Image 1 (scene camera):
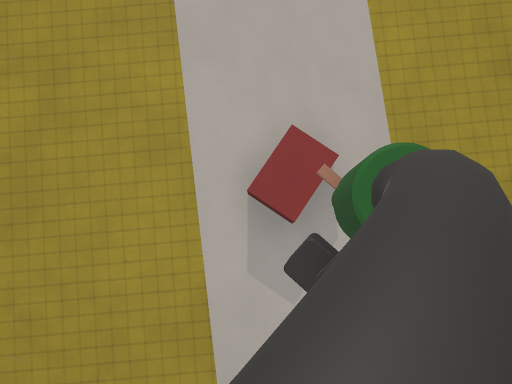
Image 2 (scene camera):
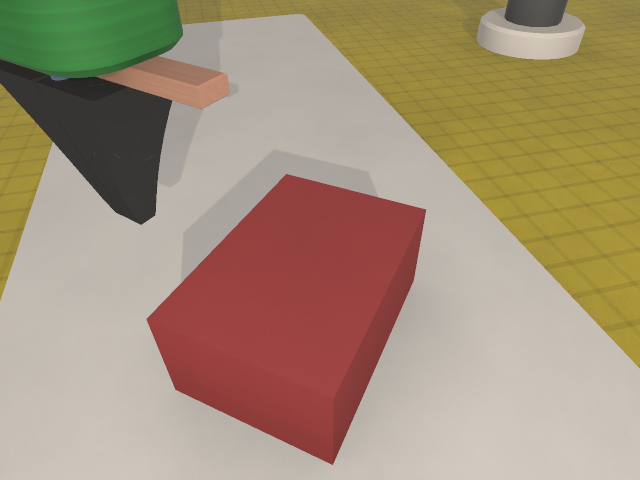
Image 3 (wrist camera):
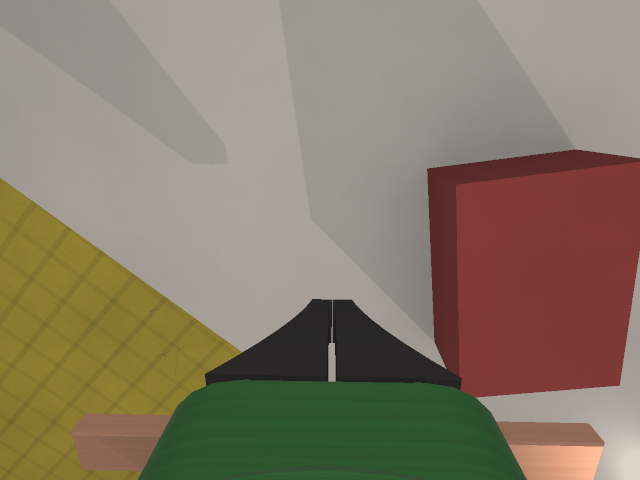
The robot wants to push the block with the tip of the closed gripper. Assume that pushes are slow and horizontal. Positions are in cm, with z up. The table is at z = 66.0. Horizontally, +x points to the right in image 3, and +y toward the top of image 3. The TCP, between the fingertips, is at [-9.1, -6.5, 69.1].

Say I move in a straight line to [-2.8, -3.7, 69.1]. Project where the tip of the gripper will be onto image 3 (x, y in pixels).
[511, 238]

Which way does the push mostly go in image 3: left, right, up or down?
right

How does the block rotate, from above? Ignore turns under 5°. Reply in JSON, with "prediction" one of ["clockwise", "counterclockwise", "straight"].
{"prediction": "clockwise"}
